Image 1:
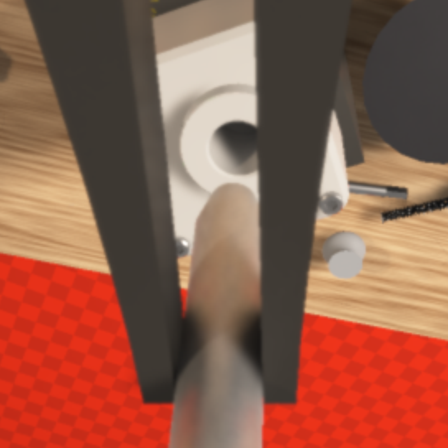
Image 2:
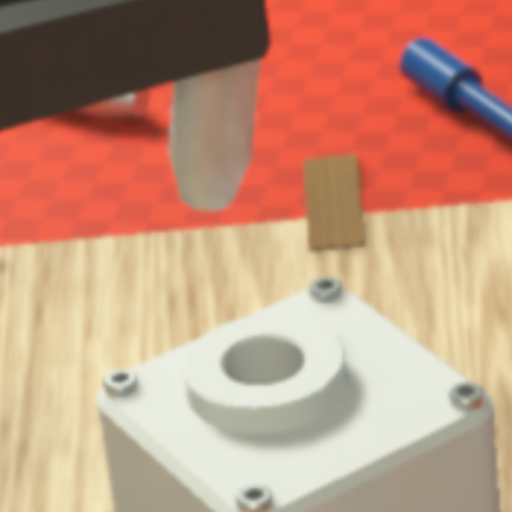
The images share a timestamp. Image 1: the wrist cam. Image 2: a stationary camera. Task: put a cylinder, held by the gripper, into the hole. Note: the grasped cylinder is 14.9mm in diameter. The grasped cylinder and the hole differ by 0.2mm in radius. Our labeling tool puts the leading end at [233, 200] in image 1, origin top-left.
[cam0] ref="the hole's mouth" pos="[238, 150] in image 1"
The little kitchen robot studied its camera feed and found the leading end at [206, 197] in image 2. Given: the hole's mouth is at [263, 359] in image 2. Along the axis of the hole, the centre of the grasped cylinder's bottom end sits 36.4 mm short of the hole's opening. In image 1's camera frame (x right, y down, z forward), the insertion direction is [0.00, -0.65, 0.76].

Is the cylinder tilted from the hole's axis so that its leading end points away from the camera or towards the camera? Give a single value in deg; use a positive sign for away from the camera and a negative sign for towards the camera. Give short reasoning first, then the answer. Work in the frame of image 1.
If it were straight, the cylinder would be seen about 31° from end-on
It's seen about 41° from end-on
Its tail end leans 41 - 31 = 10° away from the camera, so its leading end points towards the camera
Answer: -10
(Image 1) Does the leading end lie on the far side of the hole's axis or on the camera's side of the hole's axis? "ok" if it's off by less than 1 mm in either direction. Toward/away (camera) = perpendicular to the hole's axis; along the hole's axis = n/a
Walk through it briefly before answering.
Image 1: leading end at [233, 200], hole at [238, 150]
Image 2: leading end at [206, 197], hole at [263, 359]
Let g be the gap along the axis, d the offset away from image 1's camera, and s the offset to the right in image 1
s ≈ 0.0 mm
In image 1 it looks 10.4 mm out along the axis: 0.45 g + 0.89 d = 10.4
In image 2 it looks 29.7 mm out along the axis: 0.82 g + 0.04 d + 0.57 s = 29.7
Solving: g = 36.6 mm, d = -6.8 mm
Answer: Camera's side
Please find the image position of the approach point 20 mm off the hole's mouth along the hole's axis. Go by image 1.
[234, 189]
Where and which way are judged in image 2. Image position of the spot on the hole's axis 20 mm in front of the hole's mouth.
[253, 268]
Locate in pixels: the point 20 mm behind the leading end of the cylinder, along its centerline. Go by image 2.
[214, 98]
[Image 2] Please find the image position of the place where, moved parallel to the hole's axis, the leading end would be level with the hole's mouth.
[227, 365]
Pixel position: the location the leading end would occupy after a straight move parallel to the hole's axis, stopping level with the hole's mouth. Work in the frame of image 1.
[240, 125]
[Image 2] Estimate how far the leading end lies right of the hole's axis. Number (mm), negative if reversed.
-6.8
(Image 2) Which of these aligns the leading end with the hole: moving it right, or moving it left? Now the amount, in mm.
Right, 6.8 mm
